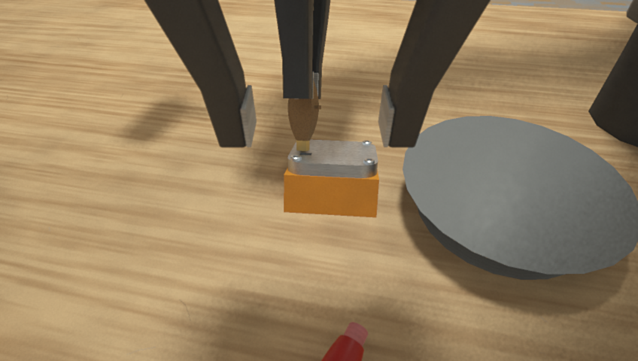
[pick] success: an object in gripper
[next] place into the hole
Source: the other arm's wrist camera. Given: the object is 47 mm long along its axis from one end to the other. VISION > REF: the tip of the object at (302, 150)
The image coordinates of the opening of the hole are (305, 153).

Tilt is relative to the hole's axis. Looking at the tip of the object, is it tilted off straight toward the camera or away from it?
Toward

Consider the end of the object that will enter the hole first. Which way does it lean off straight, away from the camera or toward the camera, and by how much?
Toward the camera, 9°

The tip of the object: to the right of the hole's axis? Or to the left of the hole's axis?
left

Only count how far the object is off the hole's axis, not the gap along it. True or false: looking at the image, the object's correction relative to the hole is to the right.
True

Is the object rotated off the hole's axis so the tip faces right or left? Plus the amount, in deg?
0°

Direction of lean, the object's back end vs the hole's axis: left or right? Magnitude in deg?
0°

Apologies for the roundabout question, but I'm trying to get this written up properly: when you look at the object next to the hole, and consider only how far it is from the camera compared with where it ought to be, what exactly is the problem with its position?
It's too far from the camera

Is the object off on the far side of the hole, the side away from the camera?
Yes

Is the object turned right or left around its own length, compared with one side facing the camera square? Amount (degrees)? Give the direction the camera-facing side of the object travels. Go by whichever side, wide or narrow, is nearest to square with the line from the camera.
Can't tell exactly from this view: somewhere between 59° left and 16° left. I'd look again from closer, or from another side.

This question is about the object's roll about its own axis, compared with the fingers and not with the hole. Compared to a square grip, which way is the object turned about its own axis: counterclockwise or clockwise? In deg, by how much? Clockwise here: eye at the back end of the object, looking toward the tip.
Unclear from this view: probably between 20° clockwise and 22° counterclockwise. A closer look or another angle would help.

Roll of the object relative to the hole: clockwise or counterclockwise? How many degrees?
Can't tell exactly from this view: somewhere between 51° clockwise and 8° clockwise. A closer look or another angle would help.

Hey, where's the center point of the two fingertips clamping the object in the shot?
(303, 98)

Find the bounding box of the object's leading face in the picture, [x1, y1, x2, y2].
[296, 149, 309, 151]

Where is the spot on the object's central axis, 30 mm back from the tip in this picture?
(303, 102)

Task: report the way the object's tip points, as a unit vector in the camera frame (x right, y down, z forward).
[-0.02, 0.98, 0.20]

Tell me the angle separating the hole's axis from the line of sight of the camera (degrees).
72°

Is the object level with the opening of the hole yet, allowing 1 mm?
yes

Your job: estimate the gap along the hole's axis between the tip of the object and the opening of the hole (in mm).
0.7 mm

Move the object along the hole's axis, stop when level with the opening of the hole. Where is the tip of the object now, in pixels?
(302, 151)

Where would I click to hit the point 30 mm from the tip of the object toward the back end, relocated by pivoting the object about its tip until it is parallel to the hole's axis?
(303, 102)

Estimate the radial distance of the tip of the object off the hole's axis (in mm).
5.3 mm
